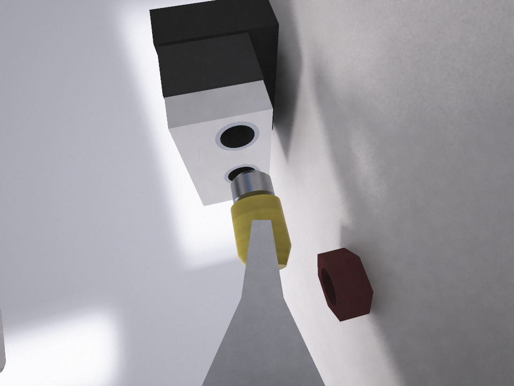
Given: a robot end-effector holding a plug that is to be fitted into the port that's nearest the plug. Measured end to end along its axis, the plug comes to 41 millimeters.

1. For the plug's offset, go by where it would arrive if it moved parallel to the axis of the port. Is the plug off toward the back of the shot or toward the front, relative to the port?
Toward the front

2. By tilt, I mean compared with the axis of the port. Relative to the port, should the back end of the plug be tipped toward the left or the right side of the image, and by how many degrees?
Toward the right side, 3 degrees

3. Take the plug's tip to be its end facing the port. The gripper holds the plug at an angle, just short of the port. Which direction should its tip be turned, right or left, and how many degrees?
Left, 3 degrees
